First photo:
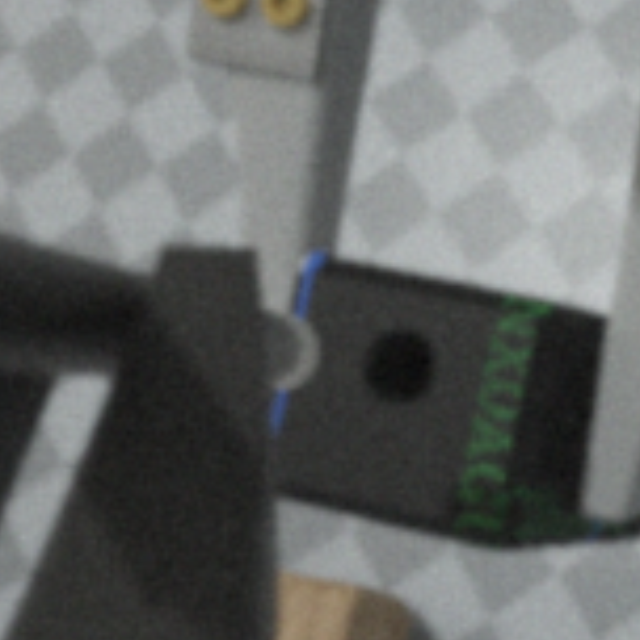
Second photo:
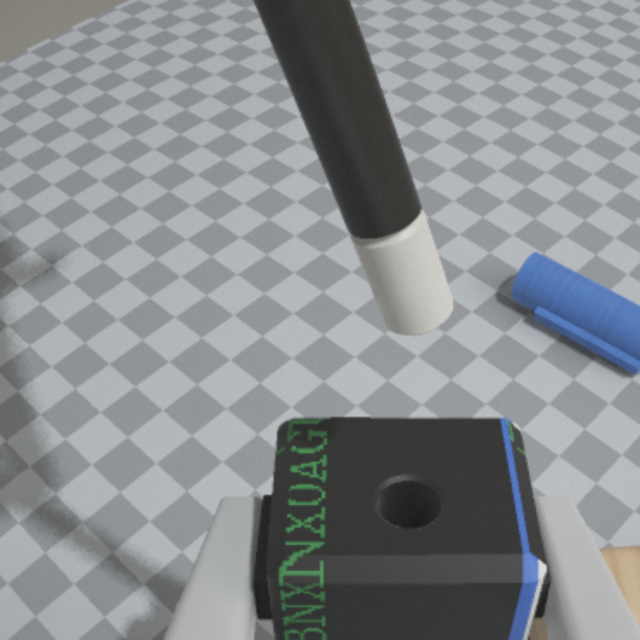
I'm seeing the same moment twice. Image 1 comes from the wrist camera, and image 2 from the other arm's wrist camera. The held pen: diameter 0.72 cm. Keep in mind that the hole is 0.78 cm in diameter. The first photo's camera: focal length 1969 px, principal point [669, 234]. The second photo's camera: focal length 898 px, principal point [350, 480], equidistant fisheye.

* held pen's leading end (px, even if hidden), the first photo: [282, 352]
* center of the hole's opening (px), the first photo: [399, 367]
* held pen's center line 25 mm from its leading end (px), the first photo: [231, 343]
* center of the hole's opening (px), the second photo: [409, 501]
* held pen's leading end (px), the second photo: [421, 318]
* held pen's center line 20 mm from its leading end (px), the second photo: [358, 147]
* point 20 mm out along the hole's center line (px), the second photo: [418, 371]
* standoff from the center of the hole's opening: 26.7 mm
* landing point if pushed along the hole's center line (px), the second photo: [409, 500]
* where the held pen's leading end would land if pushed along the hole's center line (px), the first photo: [399, 368]
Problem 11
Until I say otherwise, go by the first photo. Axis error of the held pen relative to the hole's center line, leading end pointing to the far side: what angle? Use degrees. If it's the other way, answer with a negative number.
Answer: 19
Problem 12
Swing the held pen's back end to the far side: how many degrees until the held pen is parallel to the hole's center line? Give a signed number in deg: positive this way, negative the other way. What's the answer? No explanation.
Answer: 19
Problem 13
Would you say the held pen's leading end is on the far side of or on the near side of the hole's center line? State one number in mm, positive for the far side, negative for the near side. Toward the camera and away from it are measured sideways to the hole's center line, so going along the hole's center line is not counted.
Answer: 0.0
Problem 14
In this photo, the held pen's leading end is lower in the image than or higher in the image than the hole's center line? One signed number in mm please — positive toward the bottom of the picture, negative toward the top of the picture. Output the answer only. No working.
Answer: 0.0
